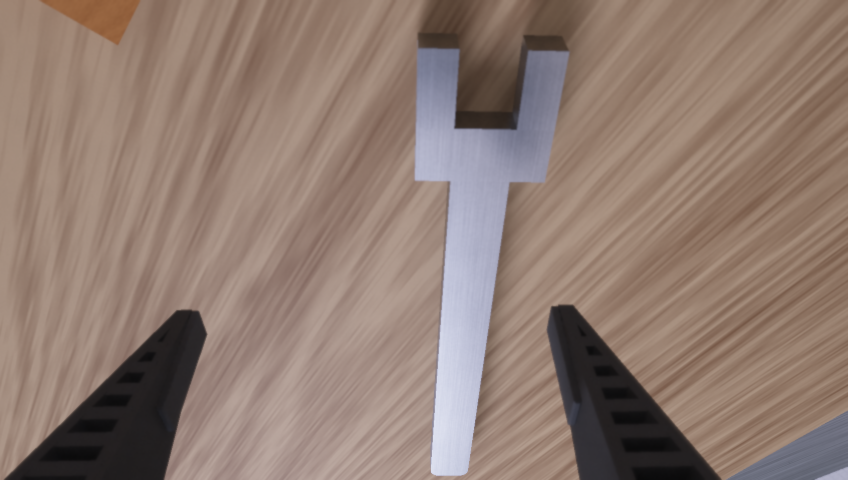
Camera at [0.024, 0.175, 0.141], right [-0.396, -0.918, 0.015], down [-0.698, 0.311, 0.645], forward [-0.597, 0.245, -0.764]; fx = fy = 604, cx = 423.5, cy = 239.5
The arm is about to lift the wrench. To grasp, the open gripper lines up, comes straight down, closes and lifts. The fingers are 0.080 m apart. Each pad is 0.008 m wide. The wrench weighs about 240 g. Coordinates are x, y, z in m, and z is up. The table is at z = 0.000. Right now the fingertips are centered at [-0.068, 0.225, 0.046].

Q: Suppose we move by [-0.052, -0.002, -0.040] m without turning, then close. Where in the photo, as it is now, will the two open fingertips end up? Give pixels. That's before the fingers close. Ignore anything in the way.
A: [337, 326] and [577, 323]

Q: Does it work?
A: Yes
